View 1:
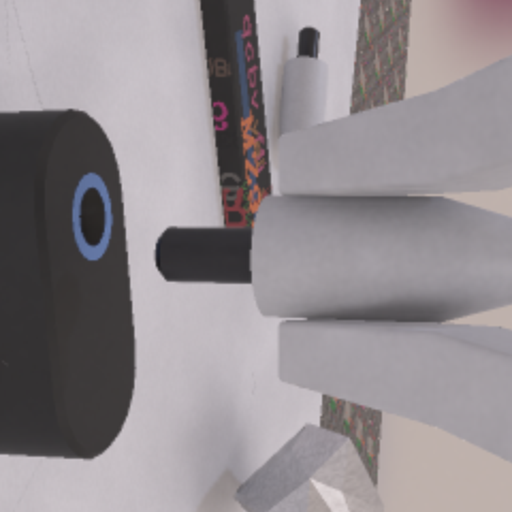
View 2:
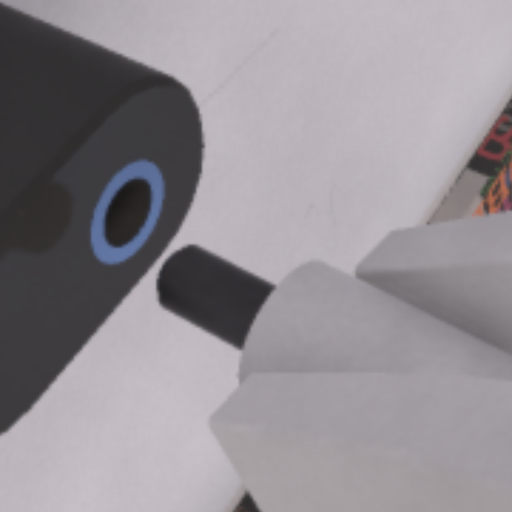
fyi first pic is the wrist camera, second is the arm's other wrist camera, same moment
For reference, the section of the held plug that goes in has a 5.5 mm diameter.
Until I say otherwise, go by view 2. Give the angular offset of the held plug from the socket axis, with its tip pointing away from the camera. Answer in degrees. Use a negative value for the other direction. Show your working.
If it were straight, the held plug would be seen about 60° from end-on
It's seen about 59° from end-on
Its back end leans 60 - 59 = 1° nearer to the camera, so its tip points further from the camera
So: 1
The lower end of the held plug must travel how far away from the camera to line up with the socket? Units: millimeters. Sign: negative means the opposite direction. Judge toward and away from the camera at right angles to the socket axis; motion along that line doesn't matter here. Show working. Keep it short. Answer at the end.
View 2: tip at (173, 272), socket at (127, 212)
View 1: tip at (162, 254), socket at (92, 216)
Let g be the gap along the axis, d the offset away from view 2's camera, and s the offset downward in view 2
s ≈ 2.6 mm
In view 2 it looks 5.1 mm out along the axis: 0.84 g + 0.54 d - 0.01 s = 5.1
In view 1 it looks 3.8 mm across the axis (down is positive): -0.58 d + 0.81 s = 3.8
Solving: g = 8.0 mm, d = -2.9 mm
So: 2.9
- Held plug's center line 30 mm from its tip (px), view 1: (467, 260)
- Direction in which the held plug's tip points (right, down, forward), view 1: [-0.96, -0.02, 0.26]
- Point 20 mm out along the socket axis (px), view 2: (332, 312)
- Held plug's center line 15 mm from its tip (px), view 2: (332, 357)
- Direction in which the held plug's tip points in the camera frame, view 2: [-0.80, -0.44, 0.41]
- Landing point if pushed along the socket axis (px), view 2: (95, 233)
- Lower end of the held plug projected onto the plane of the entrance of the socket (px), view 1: (90, 254)
